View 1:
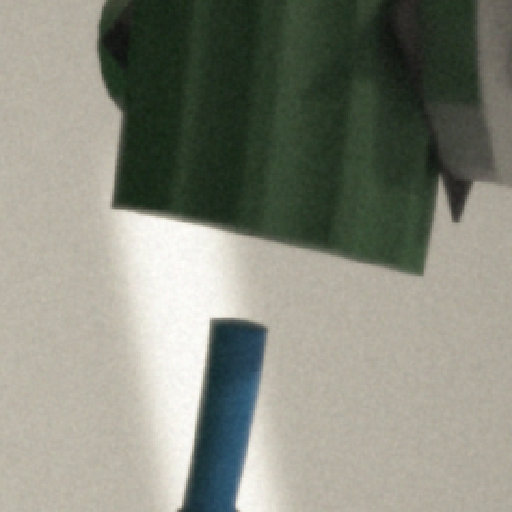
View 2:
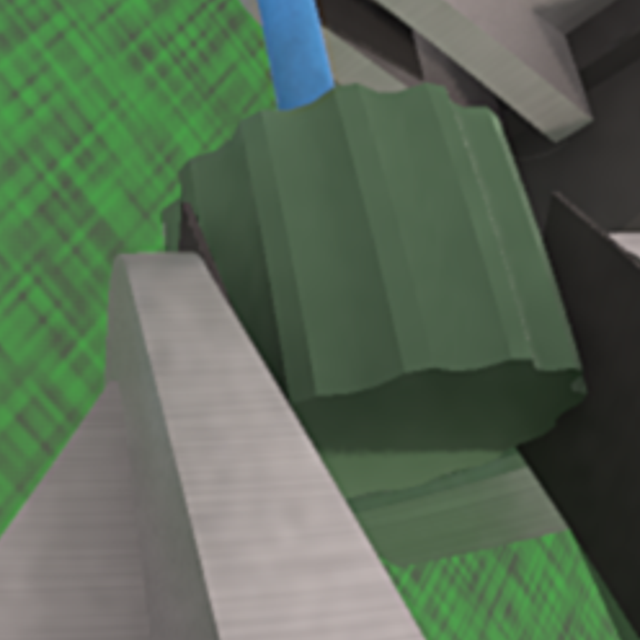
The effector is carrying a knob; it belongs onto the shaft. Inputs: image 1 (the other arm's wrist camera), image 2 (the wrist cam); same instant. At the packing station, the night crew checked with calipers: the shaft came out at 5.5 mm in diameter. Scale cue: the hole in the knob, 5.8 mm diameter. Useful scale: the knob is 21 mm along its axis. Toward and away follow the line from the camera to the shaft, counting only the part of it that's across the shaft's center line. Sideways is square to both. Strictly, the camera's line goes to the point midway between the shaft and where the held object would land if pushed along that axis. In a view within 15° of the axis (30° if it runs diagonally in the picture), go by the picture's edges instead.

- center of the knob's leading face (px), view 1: x=266, y=237
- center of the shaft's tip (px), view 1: x=238, y=324
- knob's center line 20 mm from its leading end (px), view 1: x=291, y=31
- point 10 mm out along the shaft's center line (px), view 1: x=250, y=214
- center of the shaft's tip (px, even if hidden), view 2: x=313, y=134
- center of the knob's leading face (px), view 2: x=338, y=198
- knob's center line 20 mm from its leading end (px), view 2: x=388, y=428
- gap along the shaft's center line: 8.0 mm
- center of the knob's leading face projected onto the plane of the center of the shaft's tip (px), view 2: x=322, y=115
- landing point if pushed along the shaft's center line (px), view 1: x=257, y=322
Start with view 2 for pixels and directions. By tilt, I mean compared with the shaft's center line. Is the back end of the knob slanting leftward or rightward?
It slants rightward.
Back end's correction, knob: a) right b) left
b
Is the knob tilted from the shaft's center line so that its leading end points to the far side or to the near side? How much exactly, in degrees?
far side, 5°
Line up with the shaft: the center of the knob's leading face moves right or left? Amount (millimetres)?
left, 1.1 mm
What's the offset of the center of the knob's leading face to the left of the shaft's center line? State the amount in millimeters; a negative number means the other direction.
-1.1
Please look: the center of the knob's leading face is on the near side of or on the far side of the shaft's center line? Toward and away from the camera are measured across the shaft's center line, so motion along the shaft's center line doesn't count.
near side
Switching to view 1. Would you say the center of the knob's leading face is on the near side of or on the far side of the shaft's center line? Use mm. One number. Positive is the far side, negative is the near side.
2.6
